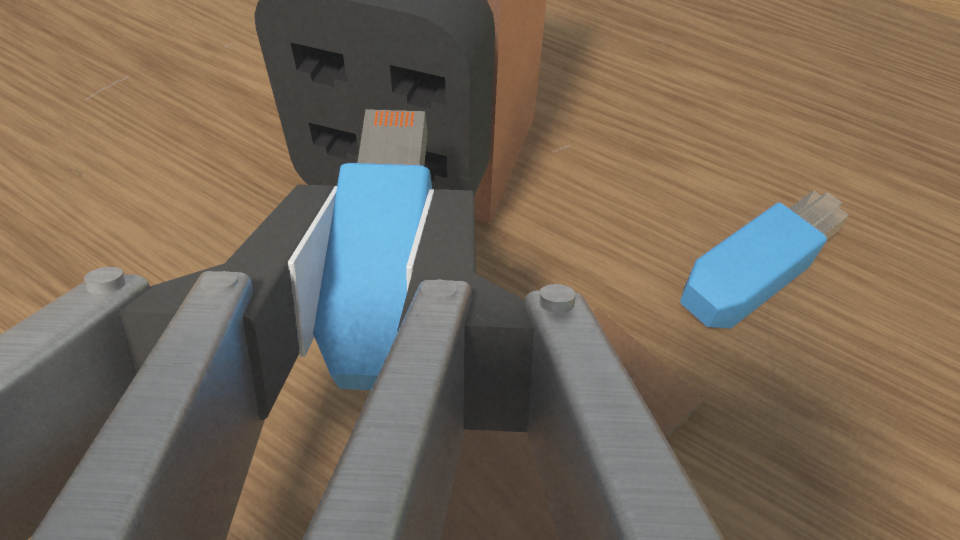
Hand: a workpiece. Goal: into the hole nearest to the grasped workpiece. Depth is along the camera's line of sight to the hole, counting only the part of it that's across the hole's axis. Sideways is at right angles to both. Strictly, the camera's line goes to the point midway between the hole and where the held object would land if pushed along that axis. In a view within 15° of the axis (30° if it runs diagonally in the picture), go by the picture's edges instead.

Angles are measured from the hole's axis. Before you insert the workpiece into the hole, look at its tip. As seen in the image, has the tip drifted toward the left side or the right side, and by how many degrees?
The left side, 18 degrees
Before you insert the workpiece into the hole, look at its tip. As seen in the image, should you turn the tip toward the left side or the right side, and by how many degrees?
The right side, 18 degrees
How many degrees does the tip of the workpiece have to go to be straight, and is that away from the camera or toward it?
3°, away from the camera
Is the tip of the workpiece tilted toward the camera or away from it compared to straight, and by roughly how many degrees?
Toward the camera, 3°
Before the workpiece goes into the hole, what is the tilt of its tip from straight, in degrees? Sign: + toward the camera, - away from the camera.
+3°
